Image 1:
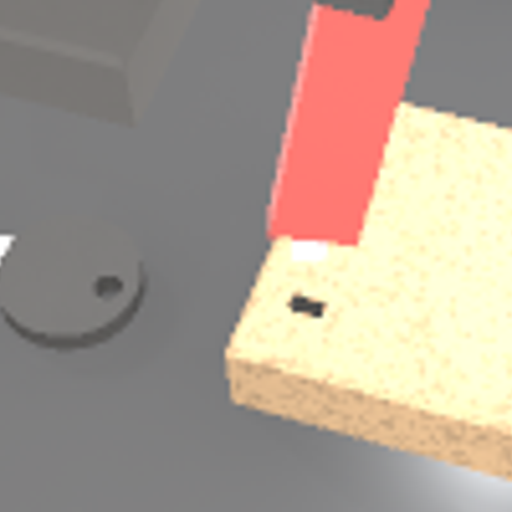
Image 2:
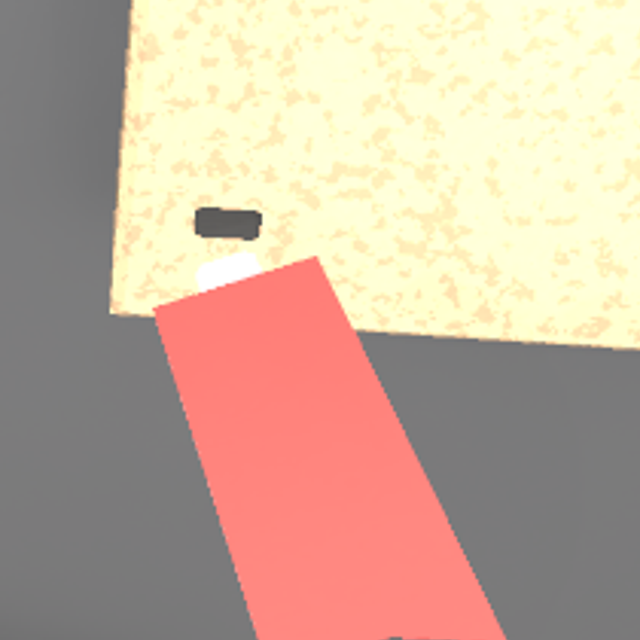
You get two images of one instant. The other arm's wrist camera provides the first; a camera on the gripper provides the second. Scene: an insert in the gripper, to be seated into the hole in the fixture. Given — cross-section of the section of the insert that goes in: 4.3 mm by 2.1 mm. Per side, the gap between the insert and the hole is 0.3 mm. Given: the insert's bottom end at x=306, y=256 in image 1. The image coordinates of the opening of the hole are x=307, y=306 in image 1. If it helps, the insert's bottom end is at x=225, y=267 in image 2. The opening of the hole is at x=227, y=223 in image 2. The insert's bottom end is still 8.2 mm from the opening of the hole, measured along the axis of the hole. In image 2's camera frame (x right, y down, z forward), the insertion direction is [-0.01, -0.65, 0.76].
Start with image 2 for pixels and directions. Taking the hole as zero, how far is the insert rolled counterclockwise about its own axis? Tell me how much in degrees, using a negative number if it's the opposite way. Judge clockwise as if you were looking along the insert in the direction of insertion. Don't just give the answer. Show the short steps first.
Across its tip, its midline runs from x=202, y=275 to x=249, y=260
Matched to the hole, that would run from x=201, y=268 to x=249, y=267
So it's rolled about 19° counterclockwise
Answer: 19
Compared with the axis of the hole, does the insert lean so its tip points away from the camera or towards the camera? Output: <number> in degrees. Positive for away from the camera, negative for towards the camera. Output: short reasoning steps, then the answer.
Tip at x=225, y=267
30 mm back along its center line: x=333, y=536
If it were straight, that would be at x=236, y=591
The difference has a component of 42.1 px towards the camera
At about 12.66 px/mm, that's 42.1 / 12.66 = 3.3 mm
Its tail end leans asin(3.3 / 30) = 6° that way, so its tip points away from the camera
Answer: 6
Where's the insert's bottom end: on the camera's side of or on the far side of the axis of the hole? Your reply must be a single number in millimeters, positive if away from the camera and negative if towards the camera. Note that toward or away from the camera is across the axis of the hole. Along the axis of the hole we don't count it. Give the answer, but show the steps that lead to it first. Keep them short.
Image 2: tip at x=225, y=267, hole at x=227, y=223
Image 1: tip at x=306, y=256, hole at x=307, y=306
Let g be the gap along the axis, d the offset away from image 2's camera, and s the offset to the right in image 2
s ≈ -0.3 mm
In image 2 it looks 3.0 mm out along the axis: 0.58 g + 0.82 d = 3.0
In image 1 it looks 6.3 mm out along the axis: 0.56 g - 0.8 d - 0.21 s = 6.3
Solving: g = 8.1 mm, d = -2.1 mm
Answer: -2.1
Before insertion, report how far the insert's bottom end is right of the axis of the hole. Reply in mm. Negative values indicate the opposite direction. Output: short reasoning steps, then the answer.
Tip at x=225, y=267, hole at x=227, y=223
Gap along the axis ≈ 8.2 mm
Pushed straight in, it lands at x=223, y=199
Its miss has a component of 3.5 px left
Scale that way ≈ 13.91 px/mm
Offset = 3.5 / 13.91 = 0.3 mm
Answer: -0.3
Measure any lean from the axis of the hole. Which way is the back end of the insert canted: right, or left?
It's canted right.
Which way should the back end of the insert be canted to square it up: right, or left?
It should be canted left.
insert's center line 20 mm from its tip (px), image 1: x=333, y=148
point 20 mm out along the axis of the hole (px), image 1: x=300, y=213
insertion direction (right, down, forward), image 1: [0.01, 0.48, 0.88]
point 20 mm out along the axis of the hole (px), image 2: x=234, y=405
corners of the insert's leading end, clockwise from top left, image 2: x=199, y=265, x=246, y=250, x=251, y=270, x=204, y=285
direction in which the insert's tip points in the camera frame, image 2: [-0.19, -0.55, 0.81]
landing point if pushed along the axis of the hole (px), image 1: x=308, y=292
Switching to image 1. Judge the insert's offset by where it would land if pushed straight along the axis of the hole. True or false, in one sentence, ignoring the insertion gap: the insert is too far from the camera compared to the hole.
True, it is too far from the camera.
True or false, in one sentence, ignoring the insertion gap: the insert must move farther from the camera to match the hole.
False, it must not move farther from the camera.
